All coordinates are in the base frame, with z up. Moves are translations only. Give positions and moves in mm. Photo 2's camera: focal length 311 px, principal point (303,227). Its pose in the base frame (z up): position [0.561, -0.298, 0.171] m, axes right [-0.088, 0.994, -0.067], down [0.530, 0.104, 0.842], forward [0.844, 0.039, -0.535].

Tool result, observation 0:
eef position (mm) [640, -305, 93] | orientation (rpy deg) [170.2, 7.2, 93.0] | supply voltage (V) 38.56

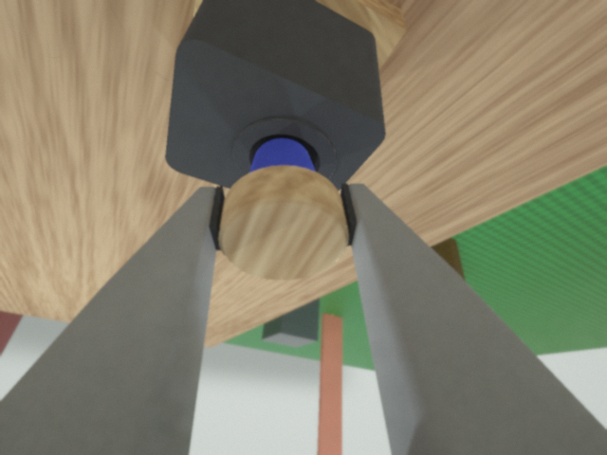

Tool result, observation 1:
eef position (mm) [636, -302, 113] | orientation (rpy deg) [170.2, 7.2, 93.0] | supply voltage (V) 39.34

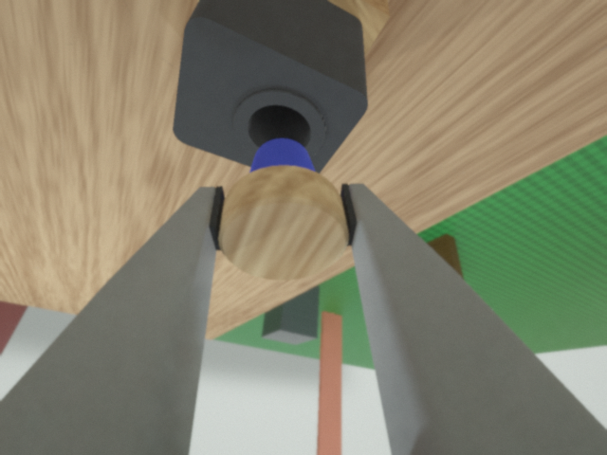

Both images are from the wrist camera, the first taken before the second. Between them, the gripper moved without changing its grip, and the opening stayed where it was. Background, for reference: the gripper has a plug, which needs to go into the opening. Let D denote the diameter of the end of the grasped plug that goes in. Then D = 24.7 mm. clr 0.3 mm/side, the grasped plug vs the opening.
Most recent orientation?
[170.2, 7.2, 93.0]
